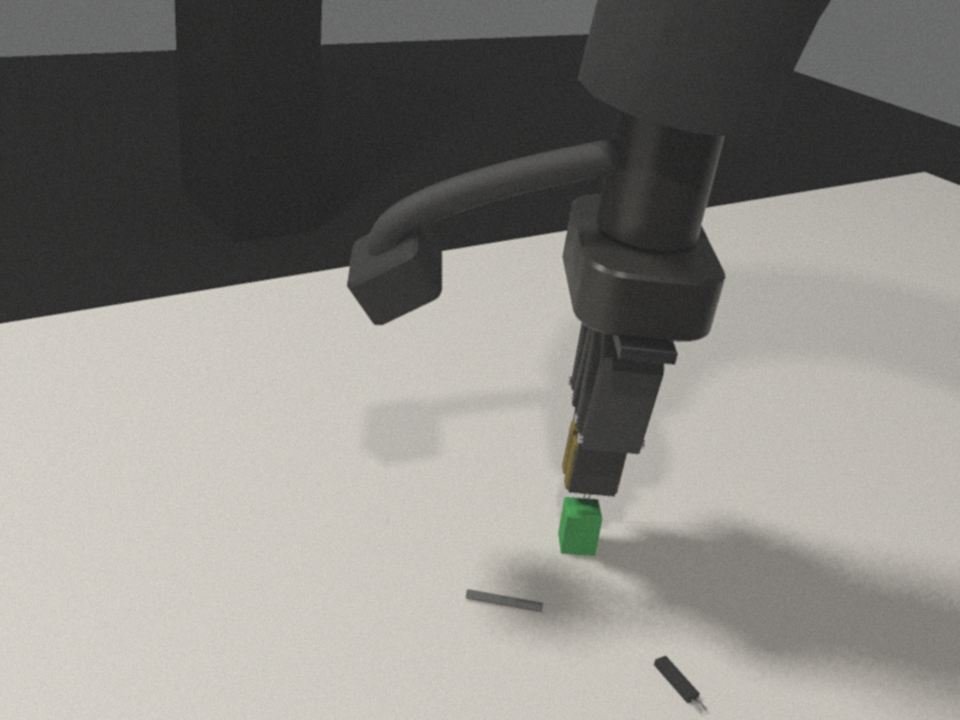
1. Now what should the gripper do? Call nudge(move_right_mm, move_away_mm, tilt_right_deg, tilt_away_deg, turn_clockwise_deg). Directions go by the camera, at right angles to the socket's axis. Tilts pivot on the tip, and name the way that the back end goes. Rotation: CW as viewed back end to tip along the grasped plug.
nudge(-0.1, 0.0, -2, 2, 0)
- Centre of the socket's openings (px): [585, 503]
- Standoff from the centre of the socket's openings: 3.1 mm
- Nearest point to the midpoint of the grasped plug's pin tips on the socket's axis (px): [586, 498]
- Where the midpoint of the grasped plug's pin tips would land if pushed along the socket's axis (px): [585, 503]
